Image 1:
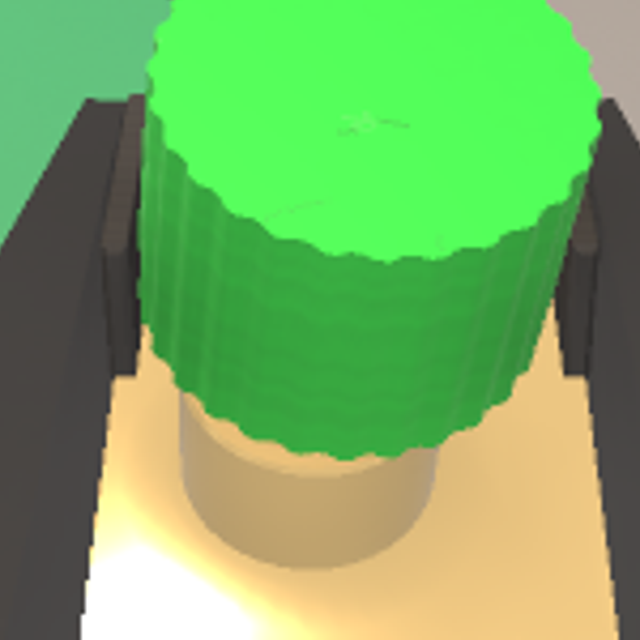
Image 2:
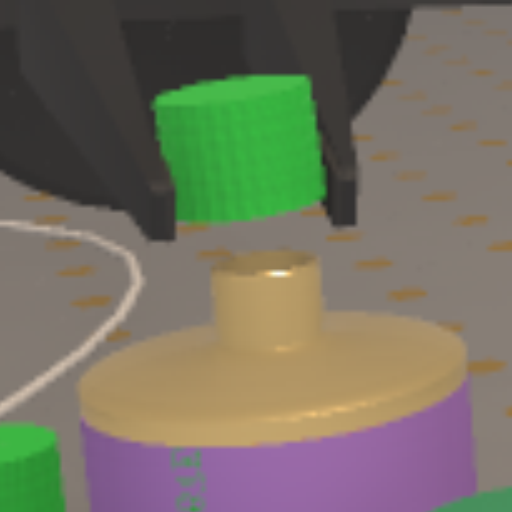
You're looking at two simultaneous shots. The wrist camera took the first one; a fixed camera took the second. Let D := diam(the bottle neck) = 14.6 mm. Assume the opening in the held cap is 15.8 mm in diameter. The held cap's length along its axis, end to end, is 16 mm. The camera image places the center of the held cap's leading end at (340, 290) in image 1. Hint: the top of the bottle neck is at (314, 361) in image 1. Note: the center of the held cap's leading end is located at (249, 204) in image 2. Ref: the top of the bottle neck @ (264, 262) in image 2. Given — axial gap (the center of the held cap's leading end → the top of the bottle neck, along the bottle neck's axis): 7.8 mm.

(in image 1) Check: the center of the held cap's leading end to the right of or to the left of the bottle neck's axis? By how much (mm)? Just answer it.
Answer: 1 mm right
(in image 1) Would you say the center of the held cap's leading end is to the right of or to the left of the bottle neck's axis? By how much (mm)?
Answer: 1 mm right
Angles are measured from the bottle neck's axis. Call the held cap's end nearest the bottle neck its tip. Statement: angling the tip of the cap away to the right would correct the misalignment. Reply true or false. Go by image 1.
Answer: true
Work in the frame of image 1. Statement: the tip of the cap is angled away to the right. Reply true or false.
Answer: false
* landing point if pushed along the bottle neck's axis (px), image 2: (254, 261)
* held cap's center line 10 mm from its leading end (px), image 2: (238, 131)
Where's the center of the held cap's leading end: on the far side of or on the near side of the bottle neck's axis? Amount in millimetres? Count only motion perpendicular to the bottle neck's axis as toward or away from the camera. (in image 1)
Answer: 1 mm to the near side
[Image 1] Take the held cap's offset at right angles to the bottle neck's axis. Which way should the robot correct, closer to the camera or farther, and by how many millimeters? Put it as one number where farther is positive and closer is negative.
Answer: +1 mm
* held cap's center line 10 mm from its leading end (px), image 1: (362, 163)
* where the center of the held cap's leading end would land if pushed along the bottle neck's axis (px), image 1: (334, 379)
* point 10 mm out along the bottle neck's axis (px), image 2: (257, 189)
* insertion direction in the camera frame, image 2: [0.05, 0.98, 0.21]
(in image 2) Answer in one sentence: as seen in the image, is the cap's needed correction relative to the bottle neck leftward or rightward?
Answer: Its needed correction is rightward.
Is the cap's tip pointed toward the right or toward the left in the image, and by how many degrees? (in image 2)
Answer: Toward the right, 3°
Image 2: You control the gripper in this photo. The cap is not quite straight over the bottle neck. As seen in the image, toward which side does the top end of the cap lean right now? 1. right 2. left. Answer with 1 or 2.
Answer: 2
